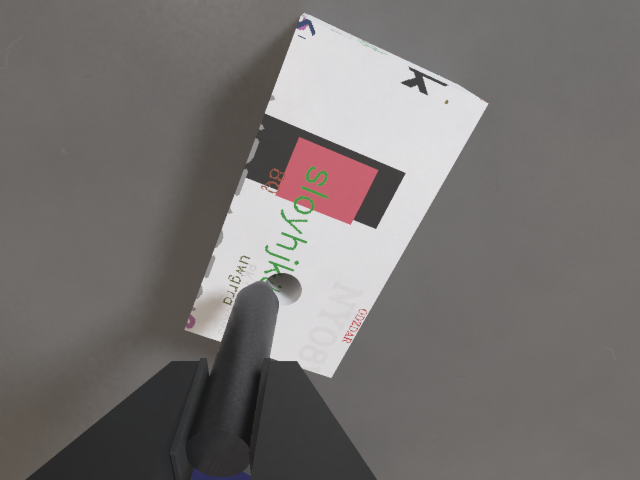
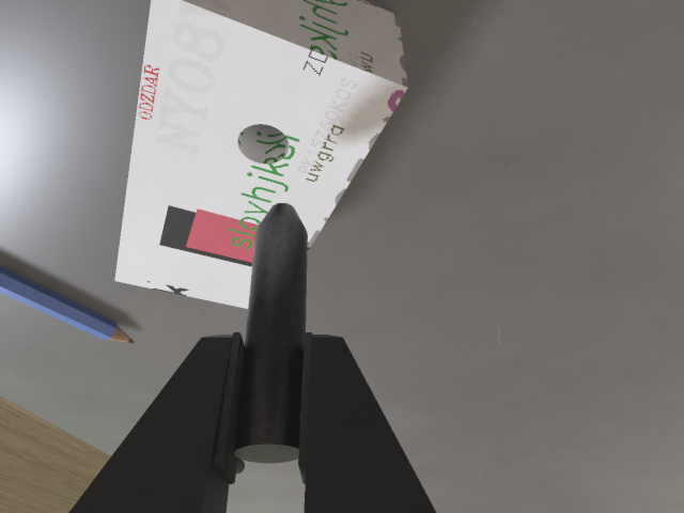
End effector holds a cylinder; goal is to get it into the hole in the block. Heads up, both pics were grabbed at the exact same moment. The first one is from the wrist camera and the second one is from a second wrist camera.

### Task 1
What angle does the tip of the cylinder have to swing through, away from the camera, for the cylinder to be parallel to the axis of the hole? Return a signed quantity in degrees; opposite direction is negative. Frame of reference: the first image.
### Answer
-1
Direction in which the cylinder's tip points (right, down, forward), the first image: [0.02, -0.43, 0.90]
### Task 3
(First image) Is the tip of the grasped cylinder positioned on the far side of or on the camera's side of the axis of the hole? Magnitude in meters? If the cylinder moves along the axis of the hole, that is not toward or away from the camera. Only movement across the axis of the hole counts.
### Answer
0.0057 m to the camera's side
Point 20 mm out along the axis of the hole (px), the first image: [275, 343]
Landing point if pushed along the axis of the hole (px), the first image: [265, 265]
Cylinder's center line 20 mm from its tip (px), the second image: [277, 308]
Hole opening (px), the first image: [282, 289]
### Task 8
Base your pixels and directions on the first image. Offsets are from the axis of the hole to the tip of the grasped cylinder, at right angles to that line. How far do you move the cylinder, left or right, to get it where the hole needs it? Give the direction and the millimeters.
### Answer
4.8 mm right
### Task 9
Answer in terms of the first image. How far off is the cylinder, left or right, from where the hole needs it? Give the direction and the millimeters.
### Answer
4.8 mm left
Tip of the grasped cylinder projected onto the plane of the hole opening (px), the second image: [286, 171]
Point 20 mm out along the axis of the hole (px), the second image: [251, 229]
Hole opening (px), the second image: [263, 144]
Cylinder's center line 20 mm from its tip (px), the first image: [245, 349]
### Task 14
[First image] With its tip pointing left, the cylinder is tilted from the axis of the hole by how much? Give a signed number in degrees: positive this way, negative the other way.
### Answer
-2
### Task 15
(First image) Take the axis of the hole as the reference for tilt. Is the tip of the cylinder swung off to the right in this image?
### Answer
Yes.
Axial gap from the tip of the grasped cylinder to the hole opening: 0.0102 m
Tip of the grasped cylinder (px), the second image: [283, 211]
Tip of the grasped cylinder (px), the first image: [260, 289]
